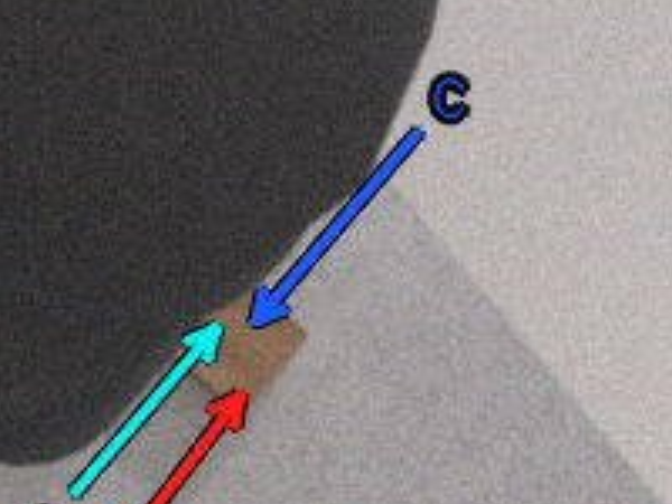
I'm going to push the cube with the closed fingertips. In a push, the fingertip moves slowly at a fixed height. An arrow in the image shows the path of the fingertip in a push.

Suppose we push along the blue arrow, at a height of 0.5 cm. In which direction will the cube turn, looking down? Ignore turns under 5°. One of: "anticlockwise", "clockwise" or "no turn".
no turn
